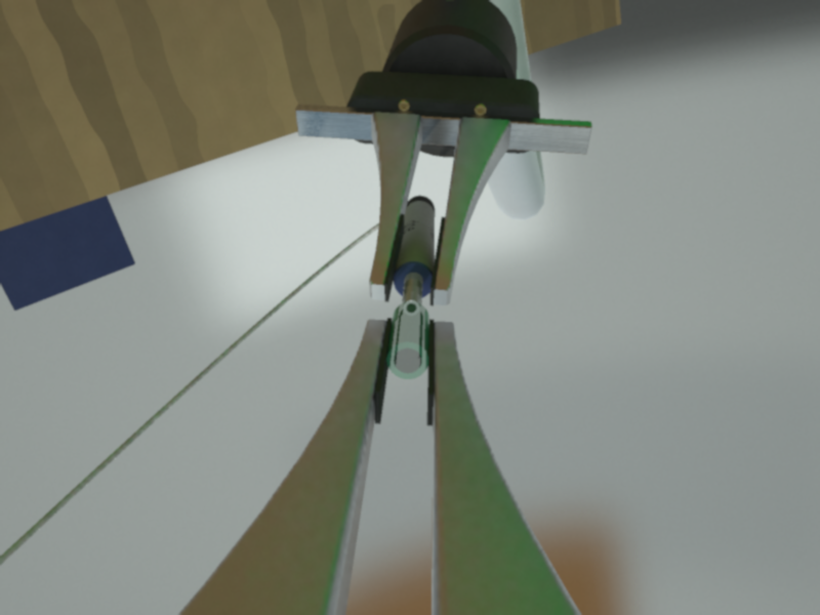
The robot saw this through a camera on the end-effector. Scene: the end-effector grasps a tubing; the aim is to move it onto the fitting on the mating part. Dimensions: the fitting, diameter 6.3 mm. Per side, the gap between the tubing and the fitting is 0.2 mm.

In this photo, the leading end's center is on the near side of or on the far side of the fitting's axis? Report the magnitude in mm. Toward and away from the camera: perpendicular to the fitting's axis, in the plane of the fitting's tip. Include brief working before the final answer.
Leading end at (411, 317), fitting at (411, 308)
Gap along the axis ≈ 17.7 mm
Pushed straight on, it lands at (412, 294)
Its miss has a component of 13.5 px to the near side
Scale that way ≈ 3.09 px/mm
Offset = 13.5 / 3.09 = 4.4 mm
Final answer: Near side, 4.4 mm
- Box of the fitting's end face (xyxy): [403, 300, 419, 315]
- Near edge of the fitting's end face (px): (412, 300)
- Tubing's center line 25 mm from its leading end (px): (408, 358)
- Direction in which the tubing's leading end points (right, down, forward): [0.03, -0.38, 0.93]
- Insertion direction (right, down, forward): [0.03, -0.38, 0.93]
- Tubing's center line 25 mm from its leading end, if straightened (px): (407, 358)
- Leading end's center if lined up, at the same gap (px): (409, 332)
